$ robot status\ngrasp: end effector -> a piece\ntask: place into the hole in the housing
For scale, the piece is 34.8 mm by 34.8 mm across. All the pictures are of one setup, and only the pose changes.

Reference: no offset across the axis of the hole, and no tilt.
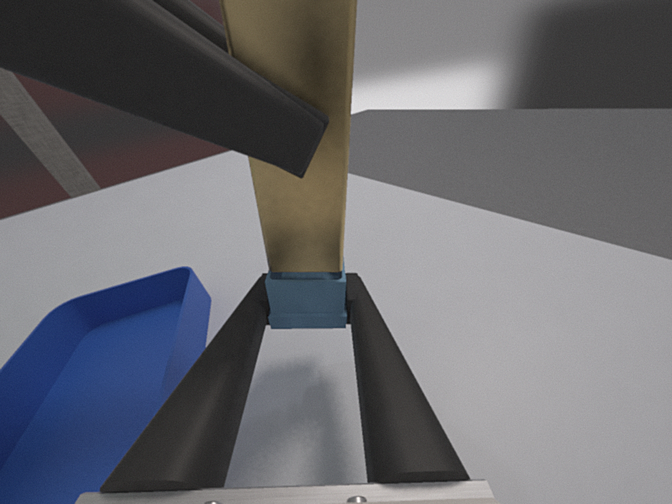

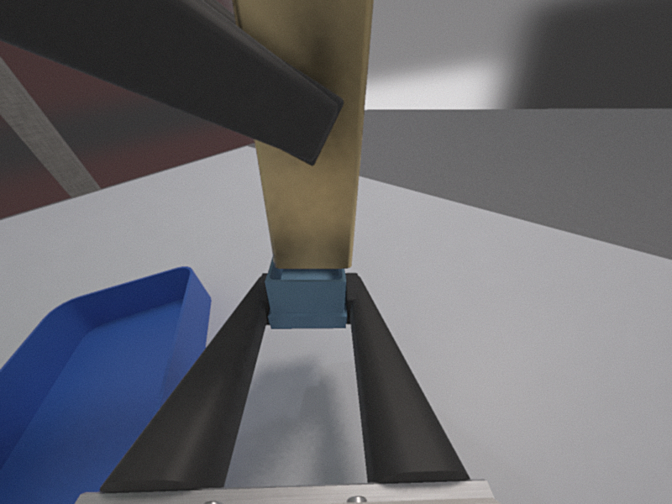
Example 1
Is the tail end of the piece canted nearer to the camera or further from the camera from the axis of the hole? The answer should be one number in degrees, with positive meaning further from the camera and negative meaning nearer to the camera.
0.6
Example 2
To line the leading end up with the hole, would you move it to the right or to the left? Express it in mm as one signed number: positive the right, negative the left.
-4
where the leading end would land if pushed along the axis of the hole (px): (315, 261)
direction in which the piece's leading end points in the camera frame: [-0.02, 0.81, 0.59]

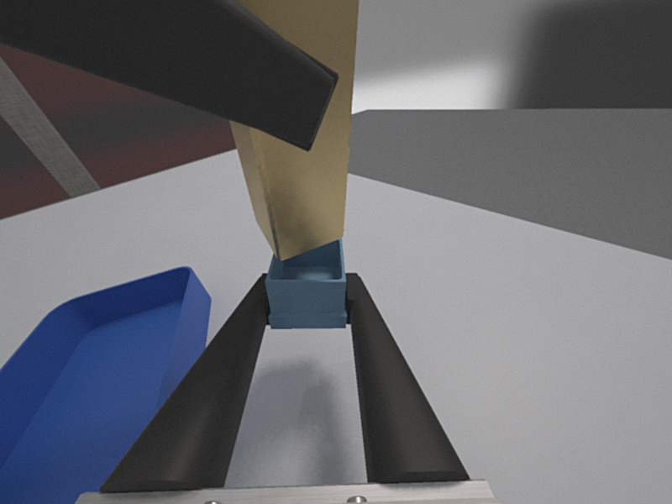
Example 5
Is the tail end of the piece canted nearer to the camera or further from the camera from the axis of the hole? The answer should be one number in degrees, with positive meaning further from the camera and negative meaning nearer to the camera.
-9.1
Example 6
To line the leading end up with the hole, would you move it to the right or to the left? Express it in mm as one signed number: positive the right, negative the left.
4
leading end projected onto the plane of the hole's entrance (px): (300, 251)
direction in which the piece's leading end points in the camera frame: [-0.03, 0.69, 0.72]

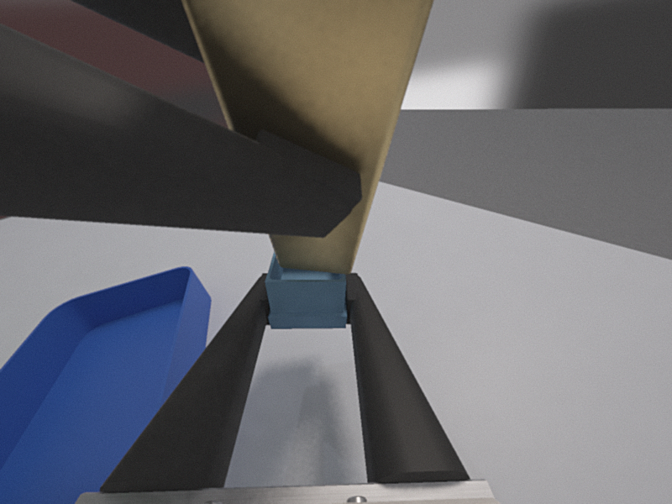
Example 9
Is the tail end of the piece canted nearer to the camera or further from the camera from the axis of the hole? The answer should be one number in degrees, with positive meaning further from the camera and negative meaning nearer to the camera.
-26.5
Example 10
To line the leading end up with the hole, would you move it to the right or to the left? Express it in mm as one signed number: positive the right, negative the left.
-6
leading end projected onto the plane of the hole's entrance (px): (319, 257)
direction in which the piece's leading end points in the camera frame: [-0.06, 0.45, 0.89]

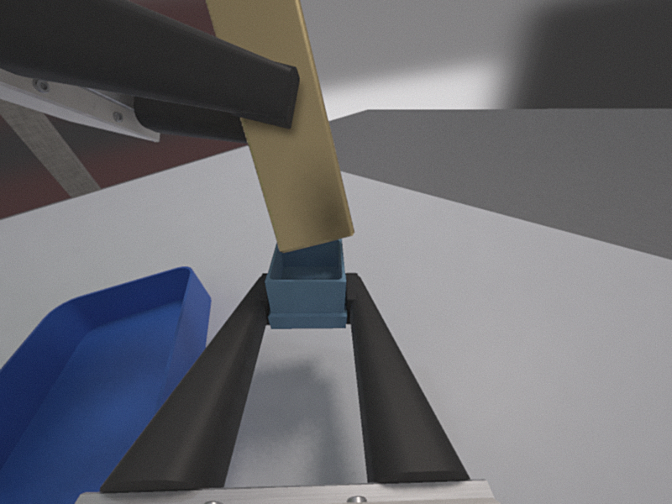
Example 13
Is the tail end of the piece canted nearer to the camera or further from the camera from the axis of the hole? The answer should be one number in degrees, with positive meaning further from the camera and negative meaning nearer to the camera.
28.0
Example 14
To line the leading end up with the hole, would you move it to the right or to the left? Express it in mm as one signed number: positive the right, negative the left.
-7
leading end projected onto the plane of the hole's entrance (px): (320, 257)
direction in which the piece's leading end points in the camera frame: [0.24, 0.96, 0.17]

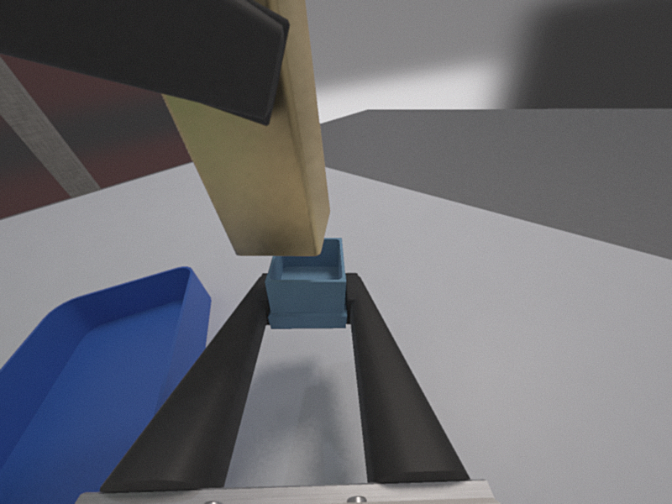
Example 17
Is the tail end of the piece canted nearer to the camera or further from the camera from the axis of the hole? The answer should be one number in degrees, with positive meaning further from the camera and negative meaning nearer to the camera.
-2.0
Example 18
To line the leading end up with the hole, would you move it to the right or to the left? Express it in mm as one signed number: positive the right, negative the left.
9
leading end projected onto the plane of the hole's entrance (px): (291, 270)
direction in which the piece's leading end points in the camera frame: [0.09, 0.76, 0.64]

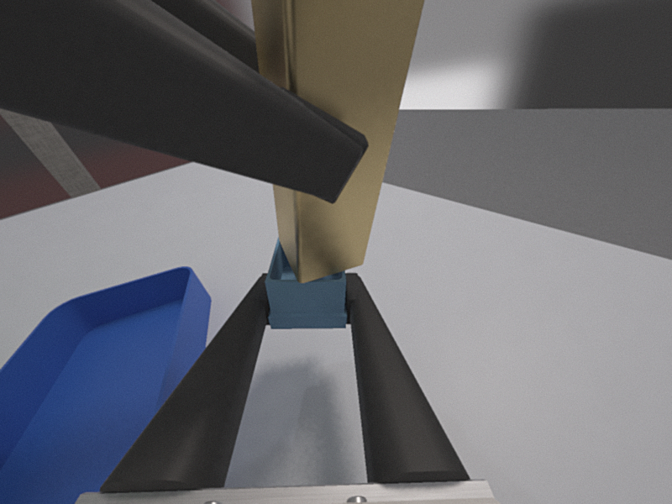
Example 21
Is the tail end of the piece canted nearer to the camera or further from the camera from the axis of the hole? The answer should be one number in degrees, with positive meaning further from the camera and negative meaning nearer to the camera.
-8.3
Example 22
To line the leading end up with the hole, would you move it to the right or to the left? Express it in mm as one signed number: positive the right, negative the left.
-6
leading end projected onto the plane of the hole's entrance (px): (319, 257)
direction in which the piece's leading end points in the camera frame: [-0.08, 0.71, 0.70]

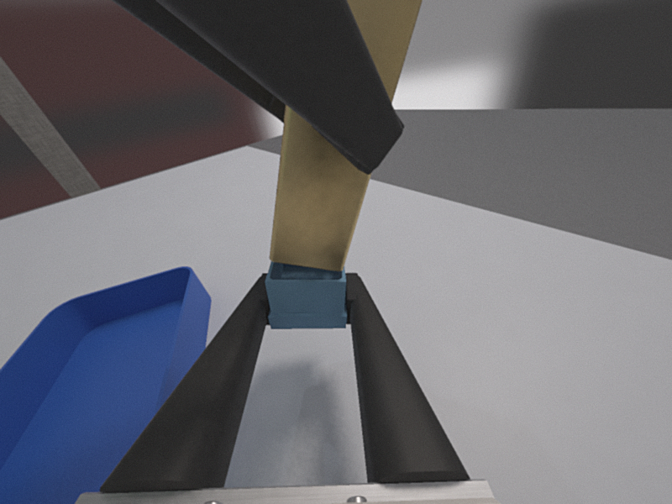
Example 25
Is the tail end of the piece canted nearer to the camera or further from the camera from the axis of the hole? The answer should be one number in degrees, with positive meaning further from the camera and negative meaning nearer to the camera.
5.3
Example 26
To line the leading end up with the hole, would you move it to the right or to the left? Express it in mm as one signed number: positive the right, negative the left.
0
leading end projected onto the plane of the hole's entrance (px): (307, 257)
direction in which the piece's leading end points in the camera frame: [-0.22, 0.84, 0.49]
